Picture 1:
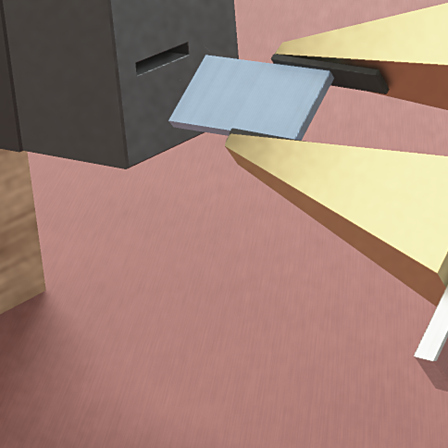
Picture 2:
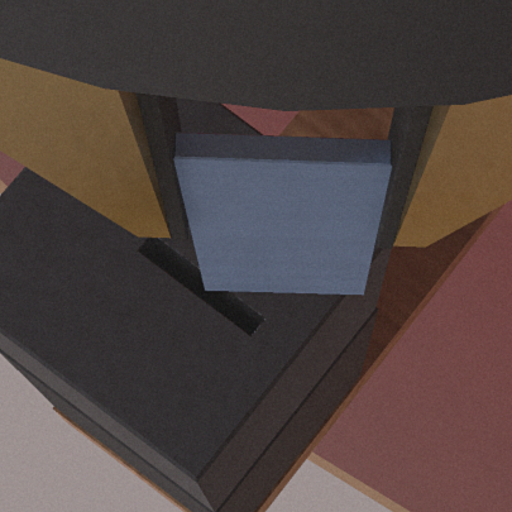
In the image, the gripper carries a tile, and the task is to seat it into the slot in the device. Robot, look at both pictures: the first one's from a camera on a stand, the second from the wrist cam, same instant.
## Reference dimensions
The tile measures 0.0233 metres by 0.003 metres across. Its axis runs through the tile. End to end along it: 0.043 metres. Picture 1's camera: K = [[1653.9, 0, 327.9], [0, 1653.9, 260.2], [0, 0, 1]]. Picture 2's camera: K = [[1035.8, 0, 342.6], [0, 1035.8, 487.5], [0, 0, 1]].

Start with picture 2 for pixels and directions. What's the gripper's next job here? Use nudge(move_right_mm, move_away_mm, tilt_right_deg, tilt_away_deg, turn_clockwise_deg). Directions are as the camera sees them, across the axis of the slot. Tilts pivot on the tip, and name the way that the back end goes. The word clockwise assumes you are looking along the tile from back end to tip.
nudge(-13.0, 9.2, 0, 0, 36)

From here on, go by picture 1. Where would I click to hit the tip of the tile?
[189, 90]

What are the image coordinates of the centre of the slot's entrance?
[162, 58]

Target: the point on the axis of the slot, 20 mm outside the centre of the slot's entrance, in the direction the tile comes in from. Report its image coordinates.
[216, 65]

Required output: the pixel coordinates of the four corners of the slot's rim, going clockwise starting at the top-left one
[135, 63], [187, 42], [189, 54], [137, 75]

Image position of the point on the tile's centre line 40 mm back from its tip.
[306, 107]

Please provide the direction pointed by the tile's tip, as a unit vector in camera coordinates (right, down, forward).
[-0.83, -0.17, 0.54]

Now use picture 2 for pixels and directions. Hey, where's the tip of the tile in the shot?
[284, 283]

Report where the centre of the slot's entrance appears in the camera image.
[201, 284]

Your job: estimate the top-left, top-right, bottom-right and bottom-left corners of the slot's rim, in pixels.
[152, 233], [264, 318], [250, 335], [138, 250]

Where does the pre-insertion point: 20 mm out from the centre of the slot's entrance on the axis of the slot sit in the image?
[190, 239]

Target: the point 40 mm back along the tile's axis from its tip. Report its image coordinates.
[283, 159]

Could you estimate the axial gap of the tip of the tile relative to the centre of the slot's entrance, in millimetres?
22 mm

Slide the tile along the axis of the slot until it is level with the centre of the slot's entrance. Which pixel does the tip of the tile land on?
[285, 327]

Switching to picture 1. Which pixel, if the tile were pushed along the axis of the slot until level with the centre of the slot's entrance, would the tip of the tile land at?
[129, 82]

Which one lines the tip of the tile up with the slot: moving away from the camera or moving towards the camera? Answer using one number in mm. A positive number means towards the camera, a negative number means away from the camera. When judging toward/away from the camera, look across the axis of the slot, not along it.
-14
